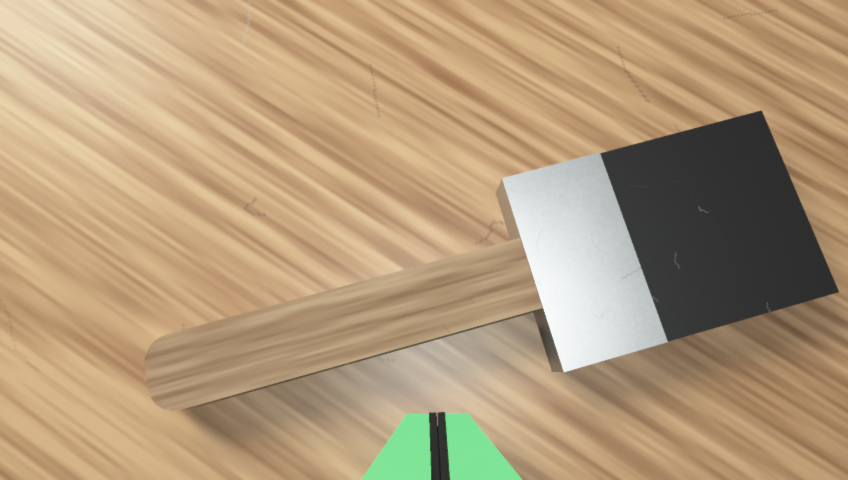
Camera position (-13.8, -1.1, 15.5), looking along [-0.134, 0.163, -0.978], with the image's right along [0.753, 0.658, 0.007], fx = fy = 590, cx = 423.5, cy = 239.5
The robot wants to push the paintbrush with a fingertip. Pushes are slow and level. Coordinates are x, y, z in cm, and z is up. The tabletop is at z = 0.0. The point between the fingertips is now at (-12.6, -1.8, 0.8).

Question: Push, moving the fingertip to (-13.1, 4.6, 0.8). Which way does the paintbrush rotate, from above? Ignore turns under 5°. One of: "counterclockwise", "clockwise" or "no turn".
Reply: no turn
